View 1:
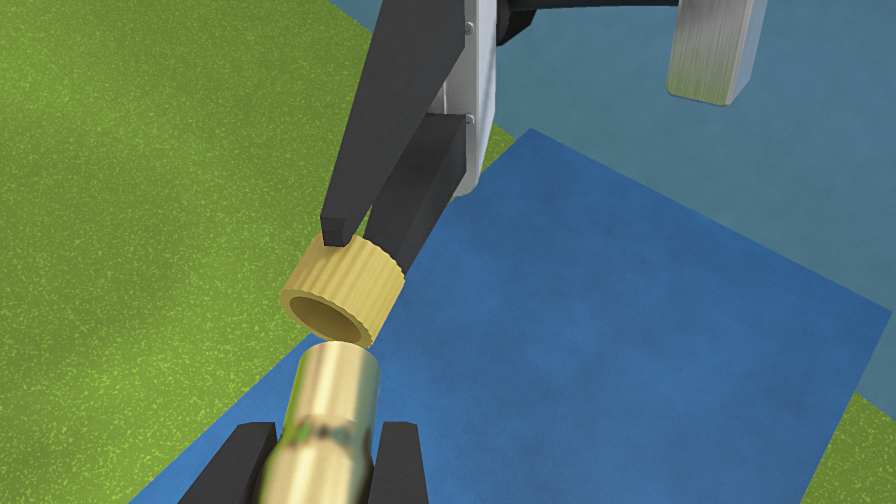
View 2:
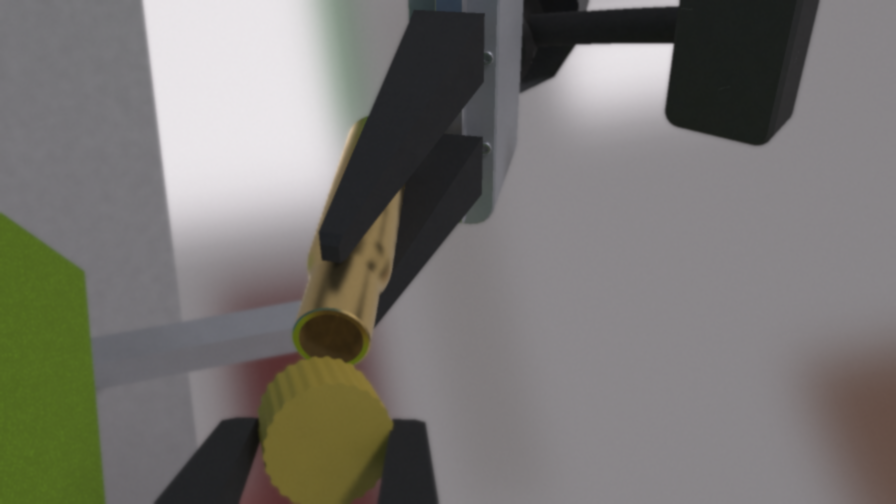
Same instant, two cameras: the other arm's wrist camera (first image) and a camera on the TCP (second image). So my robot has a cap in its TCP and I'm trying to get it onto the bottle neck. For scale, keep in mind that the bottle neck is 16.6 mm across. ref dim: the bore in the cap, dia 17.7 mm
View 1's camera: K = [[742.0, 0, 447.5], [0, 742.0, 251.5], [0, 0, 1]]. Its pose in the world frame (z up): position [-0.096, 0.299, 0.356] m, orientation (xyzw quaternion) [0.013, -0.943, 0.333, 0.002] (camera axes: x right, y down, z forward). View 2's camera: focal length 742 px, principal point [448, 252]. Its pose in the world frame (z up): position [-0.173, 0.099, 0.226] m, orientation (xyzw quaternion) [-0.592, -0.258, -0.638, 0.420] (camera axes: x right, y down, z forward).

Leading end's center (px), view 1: [325, 320]
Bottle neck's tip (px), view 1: [340, 370]
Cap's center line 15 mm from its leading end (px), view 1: [356, 266]
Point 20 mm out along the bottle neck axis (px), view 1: [352, 305]
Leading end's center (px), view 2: [318, 413]
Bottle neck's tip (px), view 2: [331, 340]
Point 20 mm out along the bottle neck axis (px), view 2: [314, 408]
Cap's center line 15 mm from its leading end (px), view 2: [329, 443]
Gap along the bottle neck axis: 15.8 mm
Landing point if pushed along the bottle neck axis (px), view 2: [330, 360]
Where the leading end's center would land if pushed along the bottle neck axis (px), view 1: [313, 372]

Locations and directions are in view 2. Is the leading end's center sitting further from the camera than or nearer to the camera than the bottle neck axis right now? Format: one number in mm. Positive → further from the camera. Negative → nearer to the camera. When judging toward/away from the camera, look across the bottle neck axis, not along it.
5.5

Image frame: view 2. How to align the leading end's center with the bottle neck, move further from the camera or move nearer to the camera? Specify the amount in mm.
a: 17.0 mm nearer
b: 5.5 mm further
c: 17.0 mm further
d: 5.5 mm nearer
d

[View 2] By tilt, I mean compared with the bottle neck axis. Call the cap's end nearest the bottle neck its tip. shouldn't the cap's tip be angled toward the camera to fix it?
yes

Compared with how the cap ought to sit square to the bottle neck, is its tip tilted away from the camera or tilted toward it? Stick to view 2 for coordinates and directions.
Away from the camera

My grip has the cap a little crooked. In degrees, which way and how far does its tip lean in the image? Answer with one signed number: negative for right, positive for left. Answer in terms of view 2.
12.0°

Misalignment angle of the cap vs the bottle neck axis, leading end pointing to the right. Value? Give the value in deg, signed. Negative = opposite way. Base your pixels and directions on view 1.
-16.6

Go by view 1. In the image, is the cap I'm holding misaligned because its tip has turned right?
No
